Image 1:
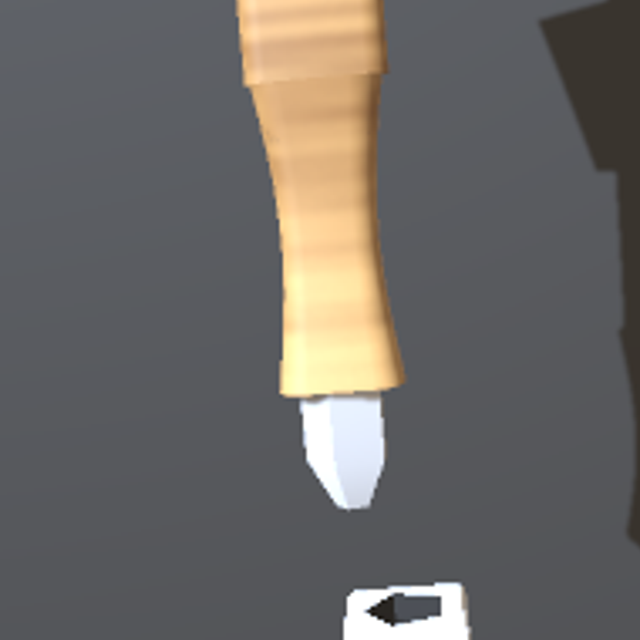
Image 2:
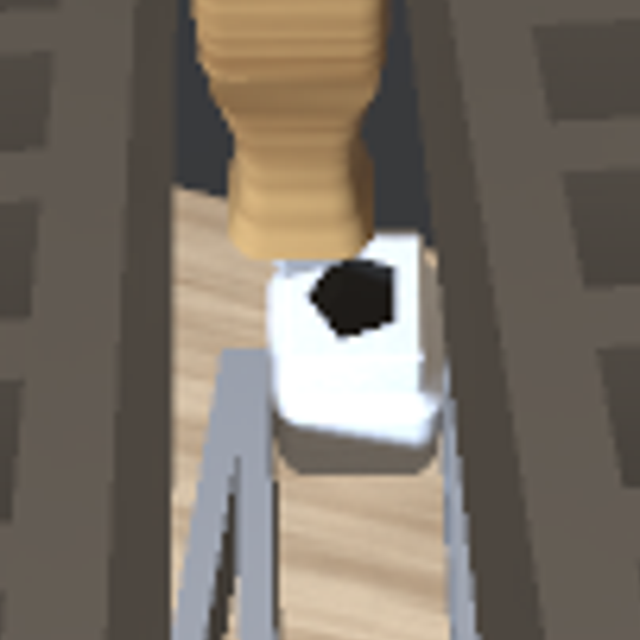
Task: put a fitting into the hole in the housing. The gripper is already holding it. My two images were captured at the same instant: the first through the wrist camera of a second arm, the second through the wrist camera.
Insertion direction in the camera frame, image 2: [0.05, 0.41, 0.91]
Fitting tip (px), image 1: [354, 504]
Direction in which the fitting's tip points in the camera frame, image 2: [0.04, 0.46, 0.89]
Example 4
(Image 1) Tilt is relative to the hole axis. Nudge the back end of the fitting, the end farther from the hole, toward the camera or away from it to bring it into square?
Toward the camera
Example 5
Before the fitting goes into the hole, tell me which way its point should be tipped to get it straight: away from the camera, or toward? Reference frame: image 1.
Away
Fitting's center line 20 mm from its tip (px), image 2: [297, 132]
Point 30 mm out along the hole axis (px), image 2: [350, 149]
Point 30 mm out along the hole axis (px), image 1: [370, 214]
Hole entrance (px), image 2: [354, 295]
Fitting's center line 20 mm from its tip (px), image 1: [330, 235]
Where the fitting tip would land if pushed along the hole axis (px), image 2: [307, 289]
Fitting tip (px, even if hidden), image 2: [304, 253]
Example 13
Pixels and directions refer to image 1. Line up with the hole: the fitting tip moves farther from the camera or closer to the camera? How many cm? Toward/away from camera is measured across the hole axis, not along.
0.1 cm closer
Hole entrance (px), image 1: [406, 608]
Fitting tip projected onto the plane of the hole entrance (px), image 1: [365, 609]
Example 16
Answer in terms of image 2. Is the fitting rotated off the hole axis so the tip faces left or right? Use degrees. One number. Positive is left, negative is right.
+0.7
